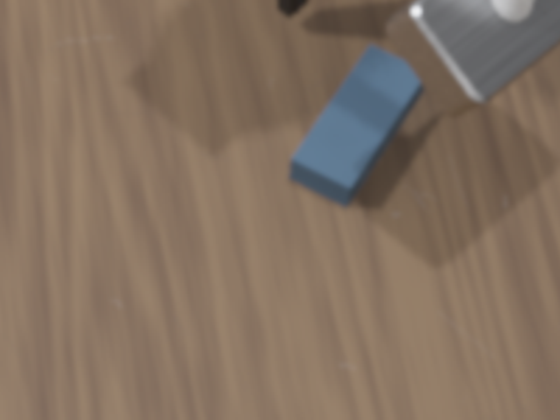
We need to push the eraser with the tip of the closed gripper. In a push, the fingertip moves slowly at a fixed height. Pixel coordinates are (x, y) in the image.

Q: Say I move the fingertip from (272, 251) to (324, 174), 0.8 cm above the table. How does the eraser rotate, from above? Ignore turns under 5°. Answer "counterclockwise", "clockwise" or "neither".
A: neither
